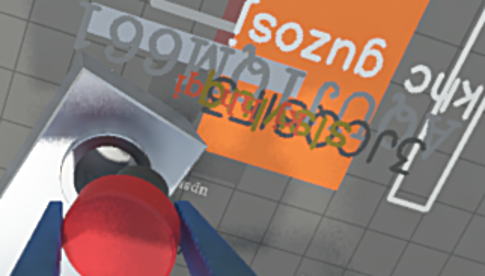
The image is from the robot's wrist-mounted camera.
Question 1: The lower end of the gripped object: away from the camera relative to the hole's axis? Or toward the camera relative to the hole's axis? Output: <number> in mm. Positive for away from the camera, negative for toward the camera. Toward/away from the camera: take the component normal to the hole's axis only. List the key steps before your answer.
Leading end at (139, 192), hole at (106, 178)
Gap along the axis ≈ 10.0 mm
Pushed straight in, it lands at (136, 180)
Its miss has a component of 8.0 px away from the camera
Scale that way ≈ 2.75 px/mm
Offset = 8.0 / 2.75 = 2.9 mm
=> 2.9
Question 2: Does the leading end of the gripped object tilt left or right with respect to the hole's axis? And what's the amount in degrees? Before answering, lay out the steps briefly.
Leading end at (139, 192)
30 mm back along its center line: (117, 242)
If it were straight, that would be at (152, 238)
The difference has a component of 35.6 px left
At about 3.75 px/mm, that's 35.6 / 3.75 = 9.5 mm
Its back end leans asin(9.5 / 30) = 18° that way, so its leading end points right
=> Right, 18°
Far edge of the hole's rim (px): (113, 209)
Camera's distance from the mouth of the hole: 17.6 cm
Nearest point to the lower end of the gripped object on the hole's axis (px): (108, 190)
